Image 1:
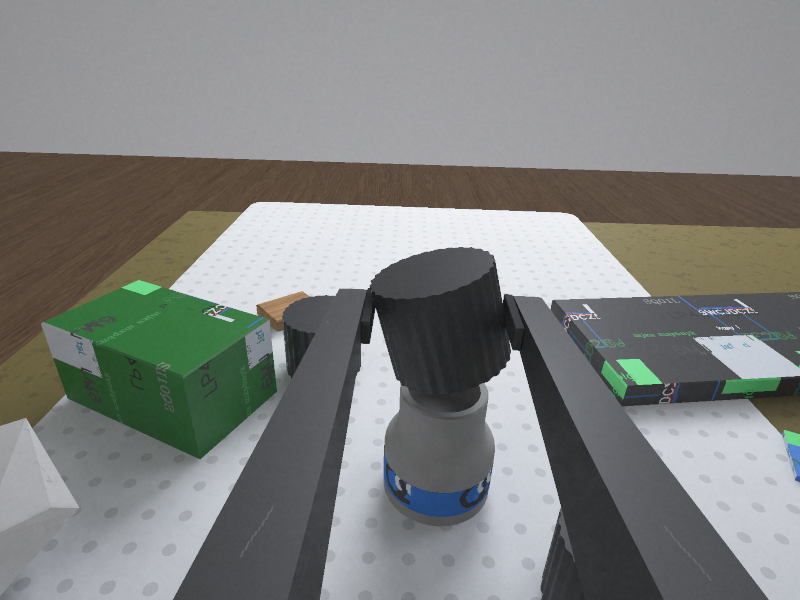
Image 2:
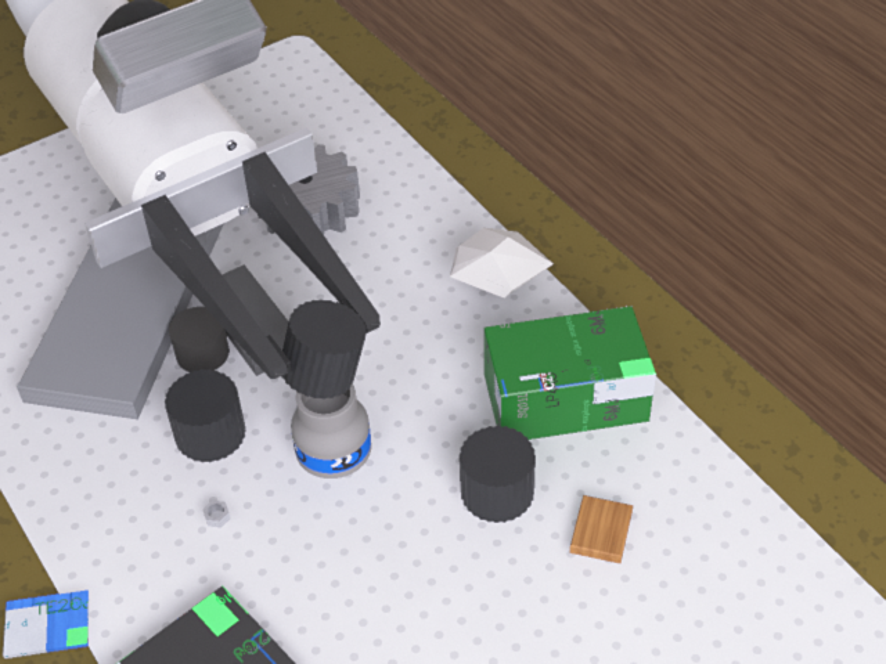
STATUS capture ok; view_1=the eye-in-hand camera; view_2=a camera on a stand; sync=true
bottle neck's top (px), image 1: (444, 388)
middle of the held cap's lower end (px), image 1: (451, 359)
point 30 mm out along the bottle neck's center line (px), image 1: (453, 292)
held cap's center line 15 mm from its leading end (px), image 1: (439, 308)
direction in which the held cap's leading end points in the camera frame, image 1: [0.24, 0.89, 0.39]
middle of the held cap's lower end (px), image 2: (316, 371)
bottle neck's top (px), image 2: (325, 394)
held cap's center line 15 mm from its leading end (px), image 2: (323, 344)
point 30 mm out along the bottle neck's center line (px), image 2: (318, 346)
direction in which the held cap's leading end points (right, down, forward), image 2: [-0.23, 0.71, 0.66]
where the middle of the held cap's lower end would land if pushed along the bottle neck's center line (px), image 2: (319, 390)
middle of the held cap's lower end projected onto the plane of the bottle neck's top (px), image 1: (447, 396)

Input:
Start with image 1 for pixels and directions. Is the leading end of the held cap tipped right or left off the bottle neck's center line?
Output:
right

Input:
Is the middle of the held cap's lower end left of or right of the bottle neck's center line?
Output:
right

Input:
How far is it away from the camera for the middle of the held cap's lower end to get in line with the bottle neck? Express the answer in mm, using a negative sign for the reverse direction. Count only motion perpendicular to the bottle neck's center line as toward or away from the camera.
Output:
+3.3

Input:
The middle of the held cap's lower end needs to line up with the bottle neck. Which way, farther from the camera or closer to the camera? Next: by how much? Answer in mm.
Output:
3.3 mm farther

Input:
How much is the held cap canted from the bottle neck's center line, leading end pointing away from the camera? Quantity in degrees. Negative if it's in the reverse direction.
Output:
-2

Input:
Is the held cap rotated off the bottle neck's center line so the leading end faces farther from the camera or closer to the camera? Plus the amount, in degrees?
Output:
2° closer
